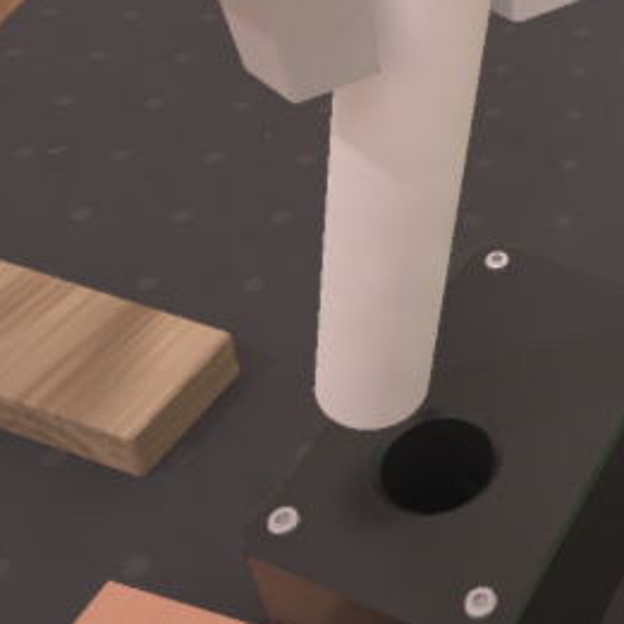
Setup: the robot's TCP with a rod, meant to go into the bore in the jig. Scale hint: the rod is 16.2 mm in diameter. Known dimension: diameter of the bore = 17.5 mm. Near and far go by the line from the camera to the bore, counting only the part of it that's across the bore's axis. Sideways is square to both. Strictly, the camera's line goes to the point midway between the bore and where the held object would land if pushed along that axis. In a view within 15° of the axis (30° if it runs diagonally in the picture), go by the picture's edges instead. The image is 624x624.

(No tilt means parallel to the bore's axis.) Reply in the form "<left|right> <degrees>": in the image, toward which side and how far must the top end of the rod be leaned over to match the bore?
left 9
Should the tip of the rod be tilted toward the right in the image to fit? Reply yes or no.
yes
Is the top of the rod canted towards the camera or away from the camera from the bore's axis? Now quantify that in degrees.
Towards, 6°
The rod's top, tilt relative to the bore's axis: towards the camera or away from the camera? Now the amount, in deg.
Towards, 6°
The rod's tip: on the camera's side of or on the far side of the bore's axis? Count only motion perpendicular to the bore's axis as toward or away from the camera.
Far side
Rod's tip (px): (372, 382)
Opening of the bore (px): (437, 458)
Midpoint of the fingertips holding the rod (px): (424, 30)
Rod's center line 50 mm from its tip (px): (400, 138)
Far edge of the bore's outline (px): (430, 414)
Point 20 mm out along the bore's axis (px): (427, 373)
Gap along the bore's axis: 13 mm
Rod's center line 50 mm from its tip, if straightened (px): (330, 118)
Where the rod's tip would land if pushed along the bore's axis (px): (381, 437)
